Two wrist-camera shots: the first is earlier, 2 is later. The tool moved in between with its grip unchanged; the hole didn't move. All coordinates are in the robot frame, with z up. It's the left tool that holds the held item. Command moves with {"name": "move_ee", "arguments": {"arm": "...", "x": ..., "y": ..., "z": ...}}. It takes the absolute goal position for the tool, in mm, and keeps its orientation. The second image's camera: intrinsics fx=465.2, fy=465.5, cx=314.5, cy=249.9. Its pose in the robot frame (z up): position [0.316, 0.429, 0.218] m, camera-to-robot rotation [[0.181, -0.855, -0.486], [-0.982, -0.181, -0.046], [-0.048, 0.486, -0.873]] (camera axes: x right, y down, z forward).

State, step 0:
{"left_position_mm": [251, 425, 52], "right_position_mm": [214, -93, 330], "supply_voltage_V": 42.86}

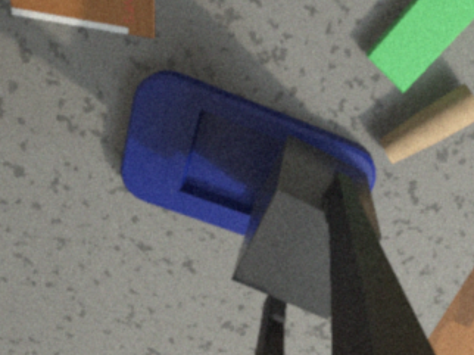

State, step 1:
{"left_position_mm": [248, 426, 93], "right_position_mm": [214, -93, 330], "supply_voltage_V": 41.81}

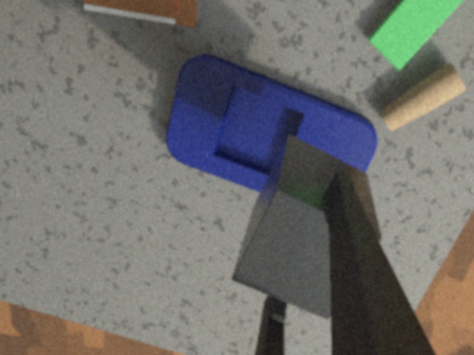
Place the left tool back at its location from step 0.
{"name": "move_ee", "arguments": {"arm": "left", "x": 251, "y": 425, "z": 52}}
